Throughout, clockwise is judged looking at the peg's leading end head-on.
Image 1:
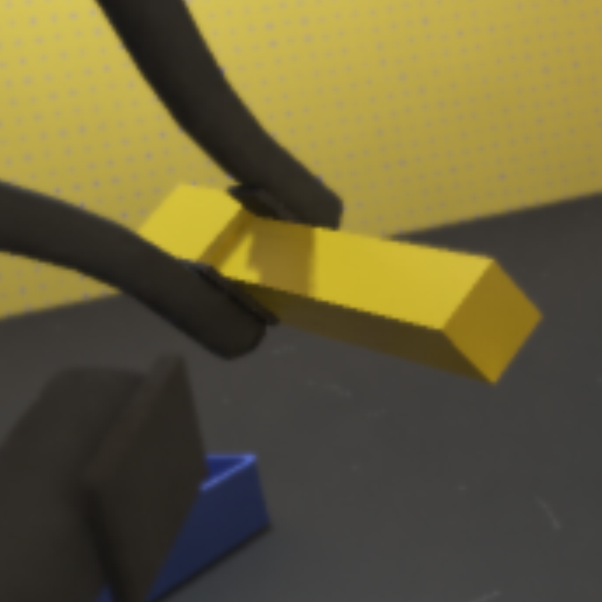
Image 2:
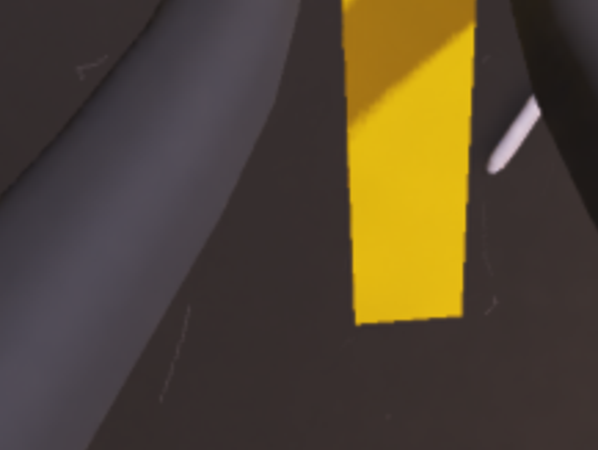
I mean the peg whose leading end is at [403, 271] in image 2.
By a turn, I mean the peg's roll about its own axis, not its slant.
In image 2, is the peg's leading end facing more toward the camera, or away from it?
Away

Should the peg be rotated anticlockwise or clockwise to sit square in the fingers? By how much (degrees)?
5° anticlockwise

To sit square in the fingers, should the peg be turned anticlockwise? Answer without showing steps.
Yes
